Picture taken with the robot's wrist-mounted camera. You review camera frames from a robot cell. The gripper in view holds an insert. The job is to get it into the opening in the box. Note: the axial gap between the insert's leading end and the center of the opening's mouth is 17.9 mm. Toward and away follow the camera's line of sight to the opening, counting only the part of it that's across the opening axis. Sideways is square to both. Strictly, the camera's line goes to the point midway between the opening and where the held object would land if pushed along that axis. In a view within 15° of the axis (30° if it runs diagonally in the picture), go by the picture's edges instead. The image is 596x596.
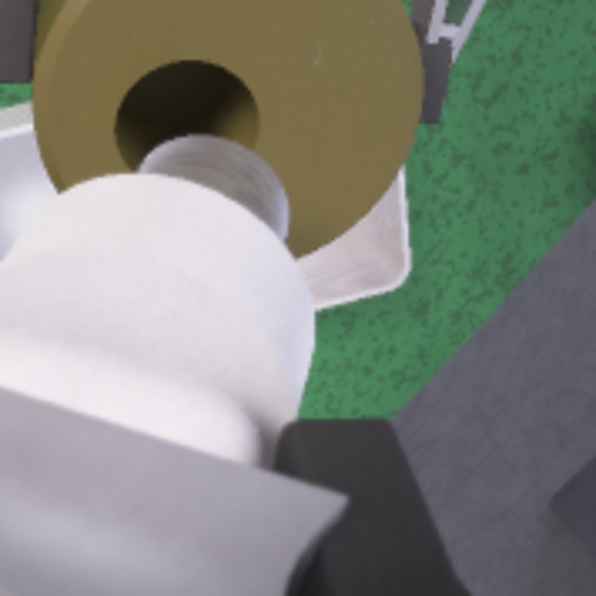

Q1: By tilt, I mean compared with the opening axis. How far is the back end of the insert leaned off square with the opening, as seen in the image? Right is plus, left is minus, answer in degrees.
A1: -22°
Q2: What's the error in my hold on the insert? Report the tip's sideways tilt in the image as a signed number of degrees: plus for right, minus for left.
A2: 22°
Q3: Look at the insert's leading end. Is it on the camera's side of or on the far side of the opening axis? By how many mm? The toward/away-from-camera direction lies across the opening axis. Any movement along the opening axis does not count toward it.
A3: Far side, 2.4 mm
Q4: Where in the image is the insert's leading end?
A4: (211, 205)
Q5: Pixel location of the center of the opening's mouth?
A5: (187, 128)
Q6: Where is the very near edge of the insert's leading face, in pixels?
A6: (190, 136)
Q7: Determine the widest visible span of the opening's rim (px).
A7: 146 px
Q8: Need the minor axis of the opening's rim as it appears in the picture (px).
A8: 130 px
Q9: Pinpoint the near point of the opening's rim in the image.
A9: (164, 64)
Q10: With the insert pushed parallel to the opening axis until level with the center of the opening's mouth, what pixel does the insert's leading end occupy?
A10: (189, 143)
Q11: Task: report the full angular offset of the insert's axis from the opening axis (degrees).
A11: 23°
